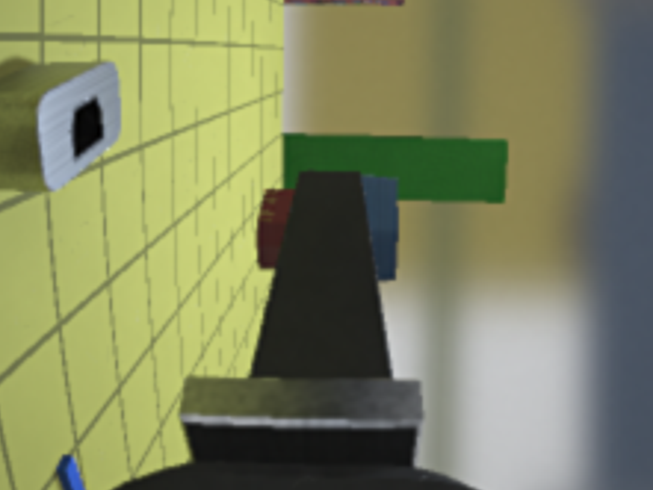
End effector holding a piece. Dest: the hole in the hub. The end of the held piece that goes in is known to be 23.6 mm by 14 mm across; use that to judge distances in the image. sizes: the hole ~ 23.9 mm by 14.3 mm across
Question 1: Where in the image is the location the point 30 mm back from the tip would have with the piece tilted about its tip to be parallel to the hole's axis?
(368,227)
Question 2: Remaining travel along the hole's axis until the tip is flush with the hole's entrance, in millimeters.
57.2 mm
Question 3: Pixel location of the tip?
(262,224)
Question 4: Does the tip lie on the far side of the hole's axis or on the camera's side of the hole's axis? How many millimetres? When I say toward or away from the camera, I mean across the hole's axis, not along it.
Hard to tell from this view: probably between 10.0 mm to the camera's side and 0.0 mm. I'd look again from closer, or from another side.
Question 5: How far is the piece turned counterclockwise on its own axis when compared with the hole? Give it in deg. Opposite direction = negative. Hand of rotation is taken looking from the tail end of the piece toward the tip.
13
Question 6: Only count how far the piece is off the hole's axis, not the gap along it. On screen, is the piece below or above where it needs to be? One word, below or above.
below
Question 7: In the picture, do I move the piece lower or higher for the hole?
Move it higher in the picture.
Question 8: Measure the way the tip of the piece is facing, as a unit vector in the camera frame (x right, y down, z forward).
[-1.00, -0.03, 0.04]
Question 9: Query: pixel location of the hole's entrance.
(87,125)
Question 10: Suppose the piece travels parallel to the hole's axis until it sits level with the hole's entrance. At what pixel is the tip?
(77,218)
